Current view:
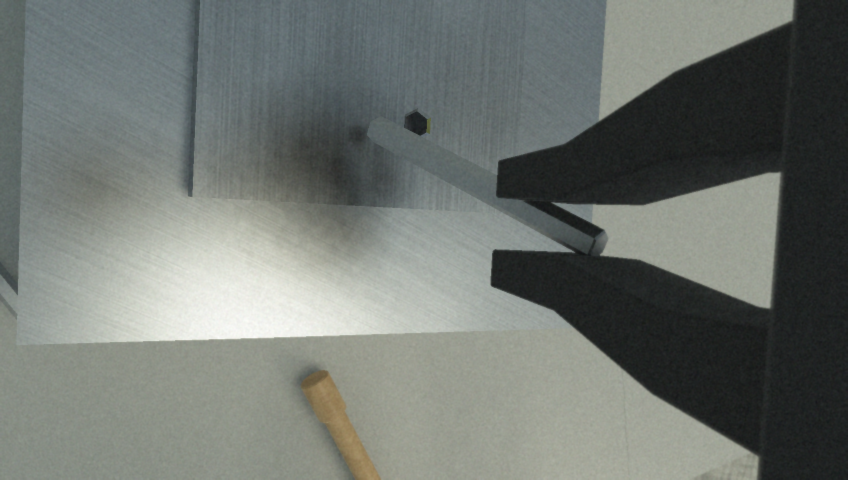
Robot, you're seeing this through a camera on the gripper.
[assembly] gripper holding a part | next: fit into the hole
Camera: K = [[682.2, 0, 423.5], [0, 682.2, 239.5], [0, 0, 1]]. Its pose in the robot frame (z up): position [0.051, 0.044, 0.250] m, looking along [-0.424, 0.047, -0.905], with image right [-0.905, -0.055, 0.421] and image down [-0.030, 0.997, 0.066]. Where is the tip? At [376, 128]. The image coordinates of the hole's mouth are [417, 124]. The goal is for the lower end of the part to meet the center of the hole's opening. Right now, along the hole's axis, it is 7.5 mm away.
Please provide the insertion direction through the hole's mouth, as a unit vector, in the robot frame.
[0.00, 0.00, -1.00]
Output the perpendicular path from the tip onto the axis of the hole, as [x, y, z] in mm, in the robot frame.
[-14.5, -3.1, 0.0]
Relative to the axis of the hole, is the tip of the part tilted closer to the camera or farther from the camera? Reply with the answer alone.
closer
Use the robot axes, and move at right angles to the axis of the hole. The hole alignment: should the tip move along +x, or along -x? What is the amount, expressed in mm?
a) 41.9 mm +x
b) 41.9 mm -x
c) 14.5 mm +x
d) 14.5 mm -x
d
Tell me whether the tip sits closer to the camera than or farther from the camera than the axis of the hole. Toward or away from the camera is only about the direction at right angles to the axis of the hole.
closer
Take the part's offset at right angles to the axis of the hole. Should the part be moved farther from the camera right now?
Yes
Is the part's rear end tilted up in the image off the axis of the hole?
no
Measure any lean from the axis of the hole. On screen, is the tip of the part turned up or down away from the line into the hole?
up
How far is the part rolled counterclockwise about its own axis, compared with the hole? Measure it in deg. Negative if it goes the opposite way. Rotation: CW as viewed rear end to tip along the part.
-2
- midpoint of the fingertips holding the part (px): [536, 226]
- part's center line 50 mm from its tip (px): [534, 211]
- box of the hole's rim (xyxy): [406, 111, 428, 137]
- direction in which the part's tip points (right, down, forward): [-0.69, -0.44, 0.57]
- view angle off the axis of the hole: 25°
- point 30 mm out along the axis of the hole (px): [471, 112]
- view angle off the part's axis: 47°
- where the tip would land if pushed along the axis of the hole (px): [365, 130]
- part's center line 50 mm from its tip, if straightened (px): [474, 106]
